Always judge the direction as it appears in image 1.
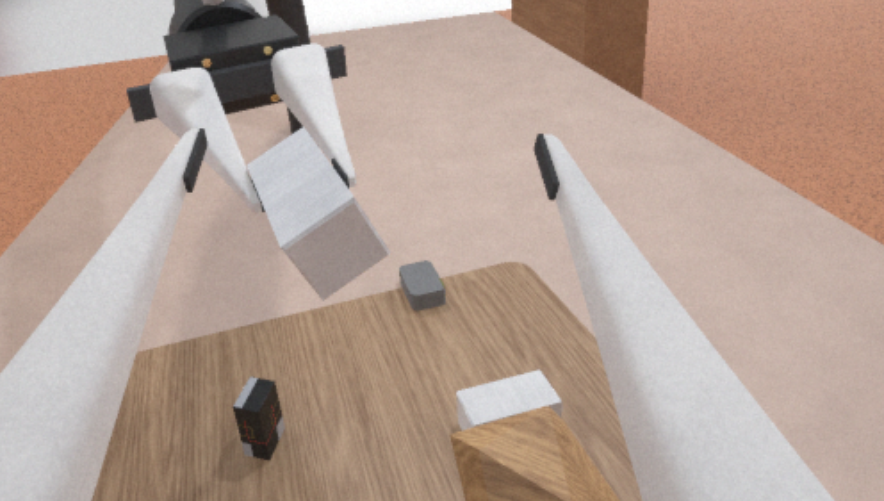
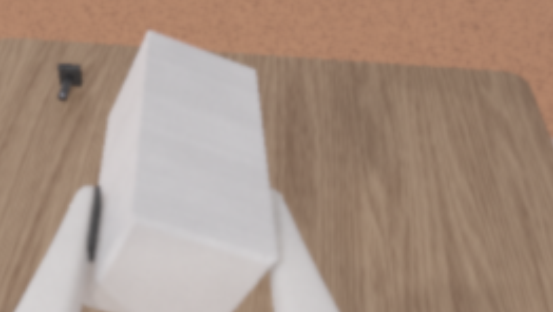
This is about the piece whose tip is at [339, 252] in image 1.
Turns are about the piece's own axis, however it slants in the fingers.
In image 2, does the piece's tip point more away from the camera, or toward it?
Away
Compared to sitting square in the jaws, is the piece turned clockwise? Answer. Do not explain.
No
